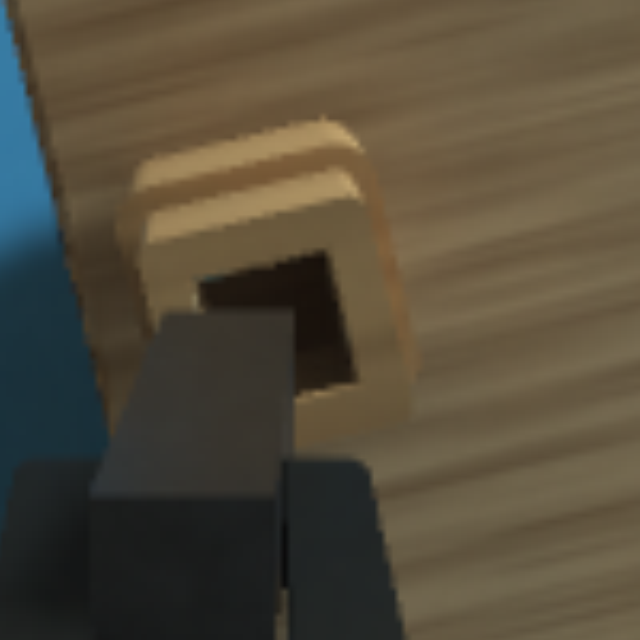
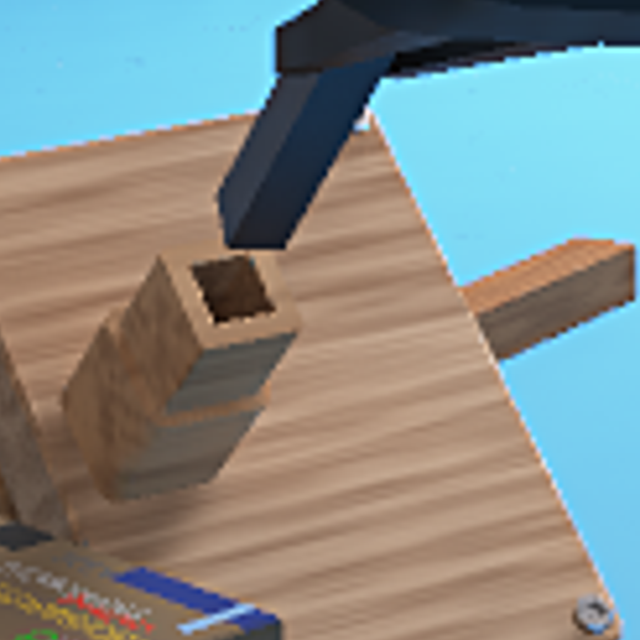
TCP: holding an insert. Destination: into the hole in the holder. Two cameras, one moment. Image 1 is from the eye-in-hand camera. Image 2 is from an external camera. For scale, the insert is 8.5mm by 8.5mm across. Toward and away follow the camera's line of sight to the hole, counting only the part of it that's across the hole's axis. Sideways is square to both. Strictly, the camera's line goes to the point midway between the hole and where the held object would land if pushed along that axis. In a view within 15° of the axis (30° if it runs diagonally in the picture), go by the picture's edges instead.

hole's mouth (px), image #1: (275, 333)
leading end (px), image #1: (229, 374)
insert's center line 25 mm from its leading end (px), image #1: (211, 457)
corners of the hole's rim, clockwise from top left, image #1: (194, 283), (326, 252), (357, 382), (225, 413)
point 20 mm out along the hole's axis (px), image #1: (286, 382)
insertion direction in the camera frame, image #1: [0.00, -0.08, 1.00]
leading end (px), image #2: (250, 221)
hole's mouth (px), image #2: (232, 288)
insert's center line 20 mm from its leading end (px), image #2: (293, 142)
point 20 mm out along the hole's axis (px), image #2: (281, 213)
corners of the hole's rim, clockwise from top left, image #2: (189, 266), (249, 254), (275, 311), (215, 323)
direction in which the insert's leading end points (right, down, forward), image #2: [-0.18, 0.49, 0.85]
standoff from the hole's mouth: 17.5 mm
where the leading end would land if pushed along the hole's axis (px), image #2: (208, 287)
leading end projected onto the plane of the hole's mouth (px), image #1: (225, 331)
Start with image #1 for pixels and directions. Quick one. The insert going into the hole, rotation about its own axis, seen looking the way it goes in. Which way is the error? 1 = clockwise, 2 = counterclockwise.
1
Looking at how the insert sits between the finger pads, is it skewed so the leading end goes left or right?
right
